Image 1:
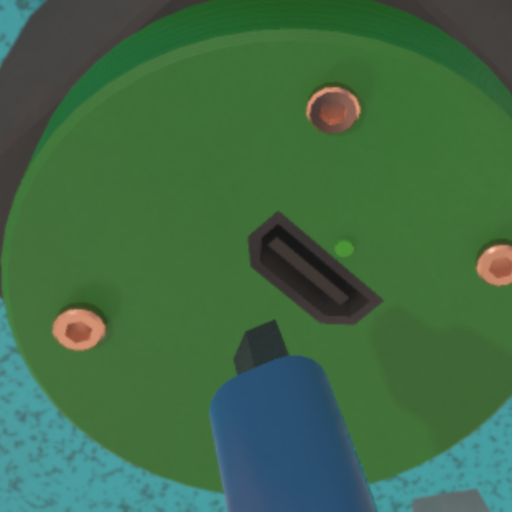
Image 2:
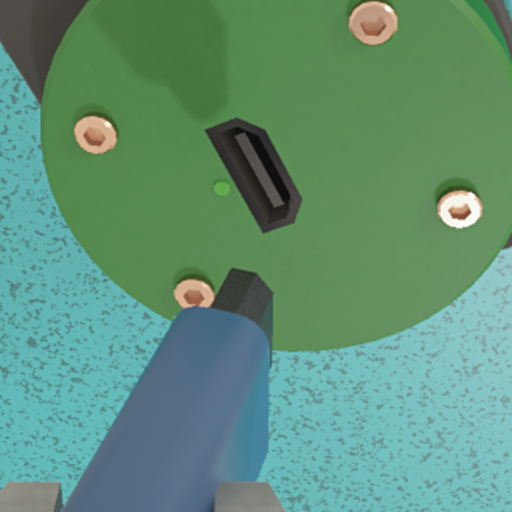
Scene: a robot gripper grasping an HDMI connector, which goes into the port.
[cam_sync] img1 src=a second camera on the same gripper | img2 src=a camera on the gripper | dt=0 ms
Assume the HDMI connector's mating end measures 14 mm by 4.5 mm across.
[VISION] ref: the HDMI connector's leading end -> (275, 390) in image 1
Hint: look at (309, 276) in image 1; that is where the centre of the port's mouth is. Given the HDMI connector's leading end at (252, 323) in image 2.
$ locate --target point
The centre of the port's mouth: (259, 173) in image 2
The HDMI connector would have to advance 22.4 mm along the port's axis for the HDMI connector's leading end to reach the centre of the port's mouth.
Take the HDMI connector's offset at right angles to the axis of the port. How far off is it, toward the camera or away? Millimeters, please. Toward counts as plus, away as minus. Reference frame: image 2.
-4.1 mm
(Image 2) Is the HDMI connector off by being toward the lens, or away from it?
Away from the lens, 4.1 mm.
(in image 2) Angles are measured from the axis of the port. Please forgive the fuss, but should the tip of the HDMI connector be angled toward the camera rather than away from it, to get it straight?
No
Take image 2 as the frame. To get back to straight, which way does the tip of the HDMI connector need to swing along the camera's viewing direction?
Away from the camera
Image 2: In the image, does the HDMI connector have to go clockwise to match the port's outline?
No.
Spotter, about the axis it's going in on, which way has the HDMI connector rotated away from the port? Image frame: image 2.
Clockwise
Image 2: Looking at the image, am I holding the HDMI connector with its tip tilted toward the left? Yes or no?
No
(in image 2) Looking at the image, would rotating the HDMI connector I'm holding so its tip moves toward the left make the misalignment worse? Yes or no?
No
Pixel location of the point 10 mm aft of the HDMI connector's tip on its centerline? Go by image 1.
(295, 463)
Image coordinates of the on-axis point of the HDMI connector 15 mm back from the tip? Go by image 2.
(201, 430)
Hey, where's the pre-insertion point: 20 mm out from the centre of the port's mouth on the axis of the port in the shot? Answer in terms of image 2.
(238, 273)
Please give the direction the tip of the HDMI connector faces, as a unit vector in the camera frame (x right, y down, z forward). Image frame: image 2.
[0.33, -0.44, 0.83]
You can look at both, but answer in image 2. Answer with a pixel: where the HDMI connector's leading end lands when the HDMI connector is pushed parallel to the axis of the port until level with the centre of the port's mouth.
(273, 205)
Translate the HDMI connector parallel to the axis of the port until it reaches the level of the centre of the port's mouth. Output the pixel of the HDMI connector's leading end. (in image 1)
(280, 247)
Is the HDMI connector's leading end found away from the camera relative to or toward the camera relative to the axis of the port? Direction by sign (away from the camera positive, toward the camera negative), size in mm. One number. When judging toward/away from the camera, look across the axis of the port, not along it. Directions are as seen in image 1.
-3.7
